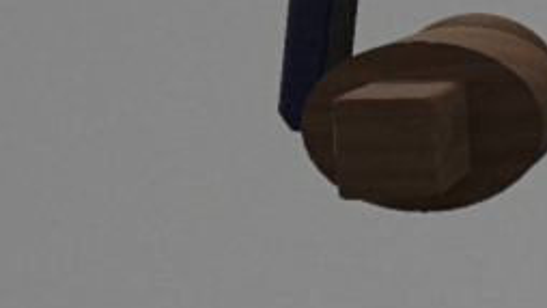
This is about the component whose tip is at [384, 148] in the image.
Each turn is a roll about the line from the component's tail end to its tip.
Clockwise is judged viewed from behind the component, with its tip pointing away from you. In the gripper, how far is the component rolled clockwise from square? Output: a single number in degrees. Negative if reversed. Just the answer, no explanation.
10
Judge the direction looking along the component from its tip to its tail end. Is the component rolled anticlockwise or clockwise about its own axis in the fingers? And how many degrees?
Anticlockwise, 10°
